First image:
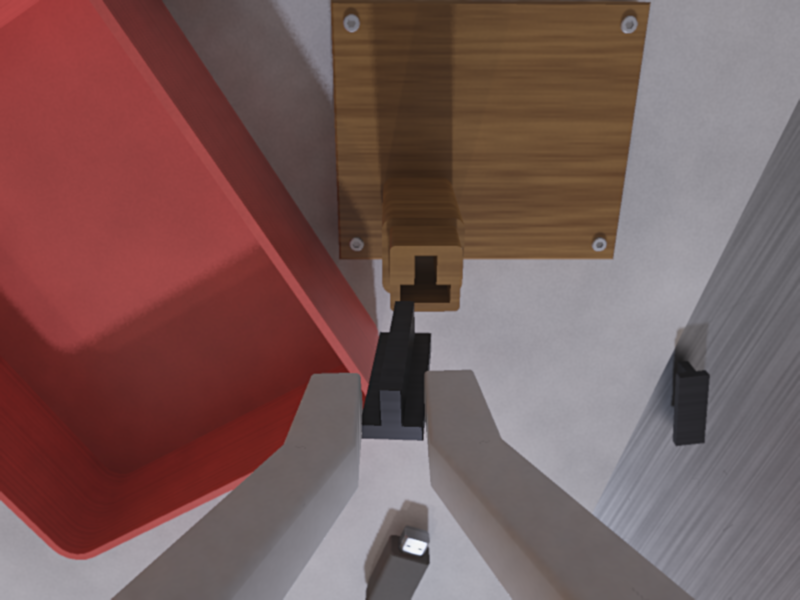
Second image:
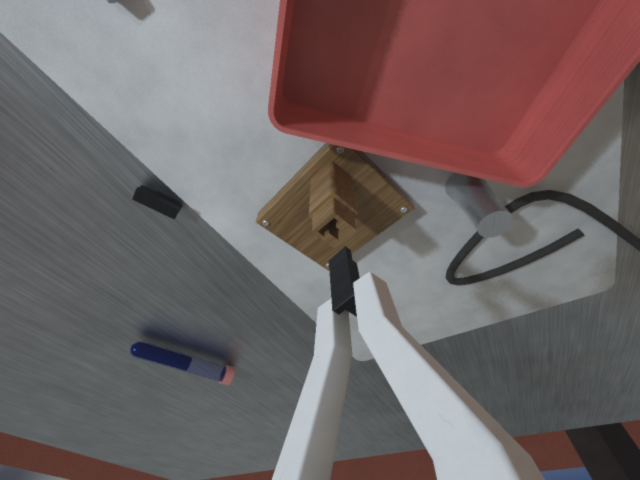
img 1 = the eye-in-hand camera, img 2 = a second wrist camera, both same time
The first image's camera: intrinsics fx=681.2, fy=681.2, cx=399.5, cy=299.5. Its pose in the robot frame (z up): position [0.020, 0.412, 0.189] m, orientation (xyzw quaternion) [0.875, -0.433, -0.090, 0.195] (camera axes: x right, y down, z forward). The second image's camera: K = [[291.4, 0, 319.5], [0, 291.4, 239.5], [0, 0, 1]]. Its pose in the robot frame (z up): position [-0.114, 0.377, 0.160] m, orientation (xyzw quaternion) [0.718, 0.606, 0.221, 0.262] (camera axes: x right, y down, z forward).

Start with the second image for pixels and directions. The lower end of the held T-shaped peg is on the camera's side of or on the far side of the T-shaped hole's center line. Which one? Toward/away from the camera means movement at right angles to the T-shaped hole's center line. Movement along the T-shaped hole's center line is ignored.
Camera's side
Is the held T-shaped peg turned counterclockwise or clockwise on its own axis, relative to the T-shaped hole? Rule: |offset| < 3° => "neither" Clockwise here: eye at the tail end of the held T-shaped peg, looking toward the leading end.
neither
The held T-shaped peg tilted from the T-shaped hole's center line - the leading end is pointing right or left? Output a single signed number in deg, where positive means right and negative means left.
-2
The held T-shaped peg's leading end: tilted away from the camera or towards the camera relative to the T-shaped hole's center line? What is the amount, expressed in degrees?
7° away
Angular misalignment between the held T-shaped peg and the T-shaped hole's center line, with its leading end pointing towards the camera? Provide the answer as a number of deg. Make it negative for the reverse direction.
-7
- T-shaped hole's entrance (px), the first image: [425, 279]
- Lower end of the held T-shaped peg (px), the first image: [405, 323]
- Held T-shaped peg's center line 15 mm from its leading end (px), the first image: [398, 366]
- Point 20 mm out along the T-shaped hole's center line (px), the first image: [430, 318]
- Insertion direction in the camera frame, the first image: [-0.01, -0.42, 0.91]
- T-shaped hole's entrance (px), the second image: [334, 231]
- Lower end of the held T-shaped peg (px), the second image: [345, 259]
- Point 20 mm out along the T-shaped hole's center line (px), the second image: [335, 259]
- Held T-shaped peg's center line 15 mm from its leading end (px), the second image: [348, 282]
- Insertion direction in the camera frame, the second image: [0.00, -0.64, 0.76]
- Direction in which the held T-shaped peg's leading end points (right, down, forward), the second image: [-0.02, -0.55, 0.83]
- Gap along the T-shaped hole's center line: 23 mm
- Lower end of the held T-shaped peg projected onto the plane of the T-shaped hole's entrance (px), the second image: [342, 226]
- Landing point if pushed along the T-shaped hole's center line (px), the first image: [403, 277]
